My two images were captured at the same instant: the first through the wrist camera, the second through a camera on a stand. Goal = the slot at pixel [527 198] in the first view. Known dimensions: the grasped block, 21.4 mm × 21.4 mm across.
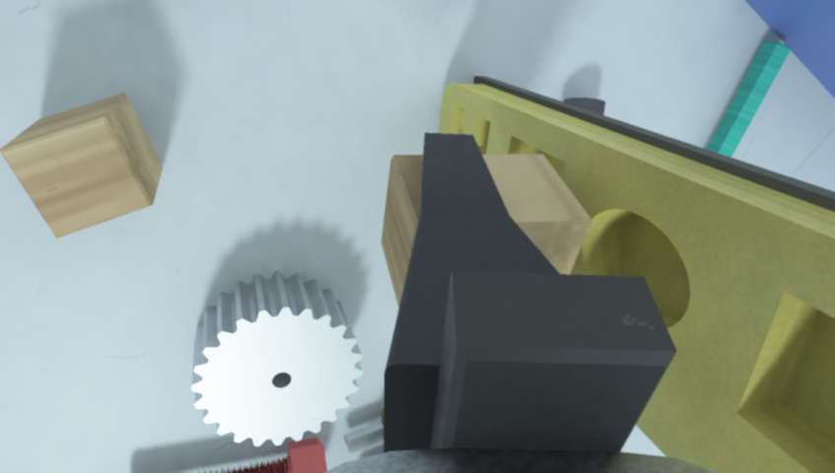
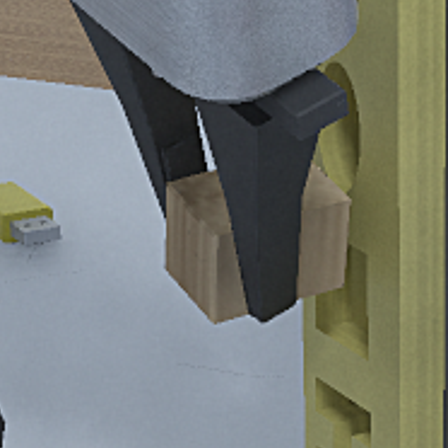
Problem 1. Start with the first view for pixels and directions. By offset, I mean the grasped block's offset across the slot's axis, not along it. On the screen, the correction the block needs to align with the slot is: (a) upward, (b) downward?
(a) upward
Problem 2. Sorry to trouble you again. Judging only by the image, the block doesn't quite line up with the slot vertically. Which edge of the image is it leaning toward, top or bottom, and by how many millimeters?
Bottom, 7 mm
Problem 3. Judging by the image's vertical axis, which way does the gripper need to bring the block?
Up
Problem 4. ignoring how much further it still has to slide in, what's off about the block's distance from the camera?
it's too close
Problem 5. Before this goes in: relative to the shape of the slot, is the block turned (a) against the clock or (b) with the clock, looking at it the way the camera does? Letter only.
b
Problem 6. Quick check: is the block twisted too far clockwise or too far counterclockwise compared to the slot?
clockwise
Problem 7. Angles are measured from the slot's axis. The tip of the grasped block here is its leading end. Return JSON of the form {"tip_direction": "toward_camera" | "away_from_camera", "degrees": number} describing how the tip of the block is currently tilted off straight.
{"tip_direction": "toward_camera", "degrees": 5}
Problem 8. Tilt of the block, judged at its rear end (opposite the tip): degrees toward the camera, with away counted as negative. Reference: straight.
-5°
